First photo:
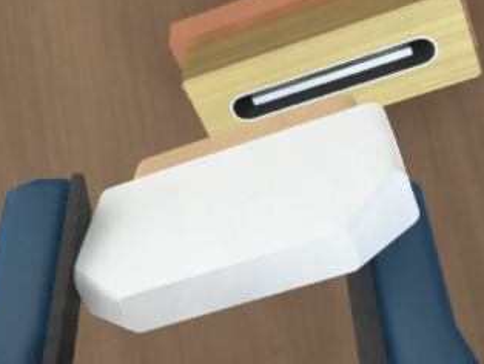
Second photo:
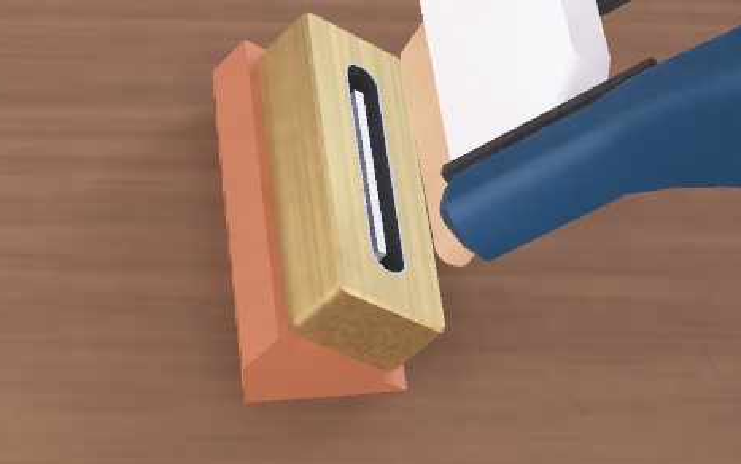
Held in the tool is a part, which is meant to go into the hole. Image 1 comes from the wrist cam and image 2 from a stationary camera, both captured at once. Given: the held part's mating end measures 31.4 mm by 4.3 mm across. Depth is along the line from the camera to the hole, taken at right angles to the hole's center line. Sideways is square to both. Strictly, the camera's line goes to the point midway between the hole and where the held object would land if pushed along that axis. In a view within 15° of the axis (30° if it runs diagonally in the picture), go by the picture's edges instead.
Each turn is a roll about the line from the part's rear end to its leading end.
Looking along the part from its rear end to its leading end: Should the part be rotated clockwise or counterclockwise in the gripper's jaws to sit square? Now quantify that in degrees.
clockwise, 21.0°
